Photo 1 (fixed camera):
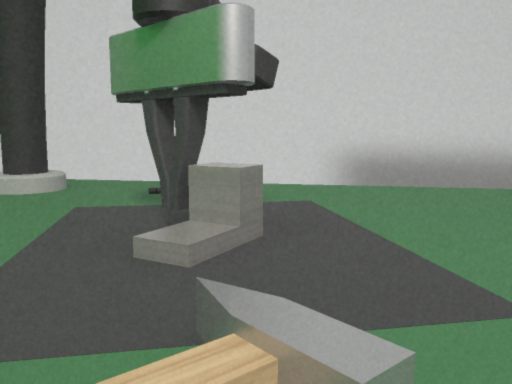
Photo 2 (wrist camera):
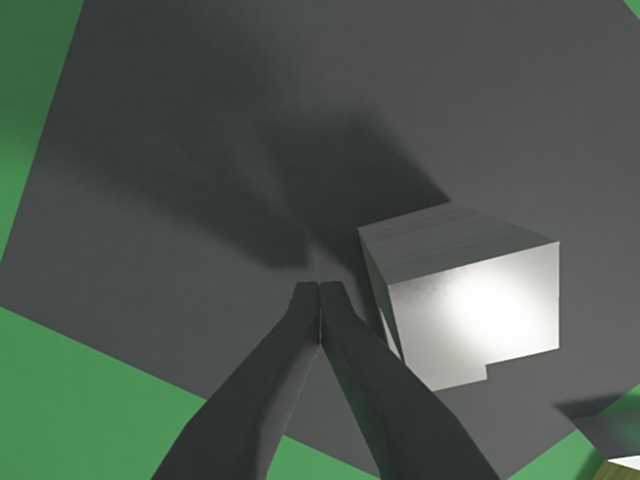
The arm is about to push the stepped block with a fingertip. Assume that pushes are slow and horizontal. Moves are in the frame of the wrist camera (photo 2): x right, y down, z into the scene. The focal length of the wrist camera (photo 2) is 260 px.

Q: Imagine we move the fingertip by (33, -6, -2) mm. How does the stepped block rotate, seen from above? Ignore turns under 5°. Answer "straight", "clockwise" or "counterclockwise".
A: clockwise
